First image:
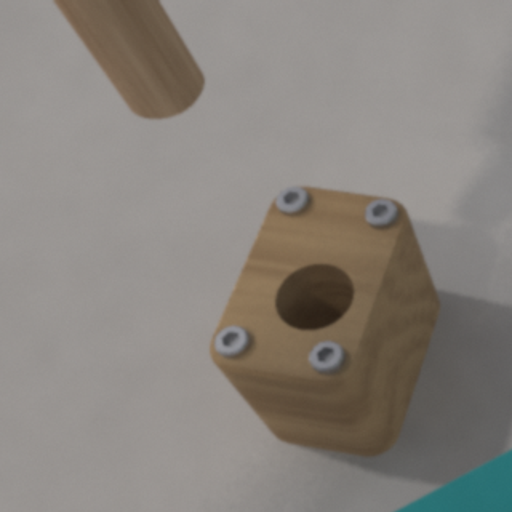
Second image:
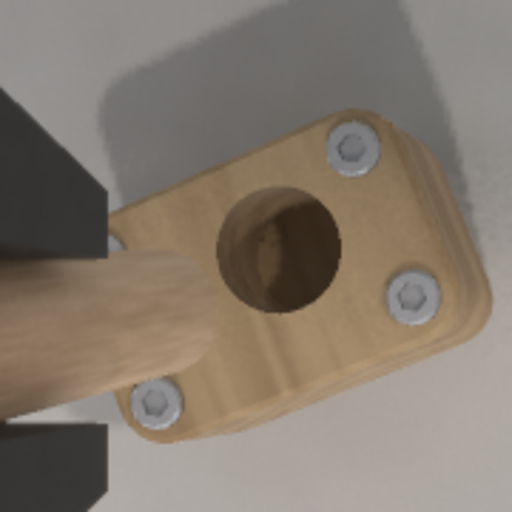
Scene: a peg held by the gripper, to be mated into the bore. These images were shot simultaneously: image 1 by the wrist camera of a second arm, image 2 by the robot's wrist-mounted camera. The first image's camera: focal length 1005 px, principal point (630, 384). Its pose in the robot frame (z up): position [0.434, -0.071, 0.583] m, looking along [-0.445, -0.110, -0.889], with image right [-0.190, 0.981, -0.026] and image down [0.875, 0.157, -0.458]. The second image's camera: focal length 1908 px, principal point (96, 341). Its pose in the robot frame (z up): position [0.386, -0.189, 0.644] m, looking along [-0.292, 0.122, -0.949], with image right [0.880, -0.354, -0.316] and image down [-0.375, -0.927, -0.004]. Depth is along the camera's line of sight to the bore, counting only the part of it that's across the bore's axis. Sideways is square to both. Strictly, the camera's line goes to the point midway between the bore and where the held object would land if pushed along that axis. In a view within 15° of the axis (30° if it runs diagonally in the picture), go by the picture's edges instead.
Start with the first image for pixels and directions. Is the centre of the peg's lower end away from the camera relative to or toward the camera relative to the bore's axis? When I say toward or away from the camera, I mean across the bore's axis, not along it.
Away
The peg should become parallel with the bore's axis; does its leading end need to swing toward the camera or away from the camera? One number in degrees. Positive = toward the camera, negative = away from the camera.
-3
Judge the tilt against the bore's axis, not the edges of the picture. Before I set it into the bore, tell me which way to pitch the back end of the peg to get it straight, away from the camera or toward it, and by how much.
Toward the camera by 3°
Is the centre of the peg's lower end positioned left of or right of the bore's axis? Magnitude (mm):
Left, 3.9 mm
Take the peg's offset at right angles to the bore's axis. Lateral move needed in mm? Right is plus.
3.9 mm
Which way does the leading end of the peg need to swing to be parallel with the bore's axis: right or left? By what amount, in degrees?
Left, 2 deg
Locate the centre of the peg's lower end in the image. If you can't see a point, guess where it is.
(169, 94)
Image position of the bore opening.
(314, 296)
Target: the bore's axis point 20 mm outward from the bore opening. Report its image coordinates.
(281, 237)
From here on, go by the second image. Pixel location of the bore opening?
(278, 249)
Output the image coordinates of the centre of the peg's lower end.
(161, 311)
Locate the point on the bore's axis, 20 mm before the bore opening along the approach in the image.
(238, 240)
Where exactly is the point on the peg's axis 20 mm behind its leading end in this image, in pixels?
(96, 322)
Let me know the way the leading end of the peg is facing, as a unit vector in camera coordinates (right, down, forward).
[0.31, -0.06, 0.95]
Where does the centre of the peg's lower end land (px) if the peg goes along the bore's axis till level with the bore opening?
(281, 319)
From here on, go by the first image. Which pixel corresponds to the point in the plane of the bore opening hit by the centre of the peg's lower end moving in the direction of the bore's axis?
(281, 278)
